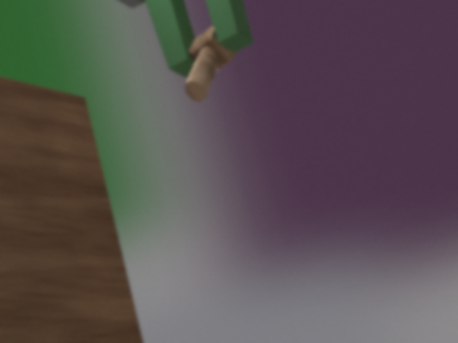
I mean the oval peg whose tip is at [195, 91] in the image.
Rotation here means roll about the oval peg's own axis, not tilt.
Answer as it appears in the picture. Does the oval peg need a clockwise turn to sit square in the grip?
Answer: yes
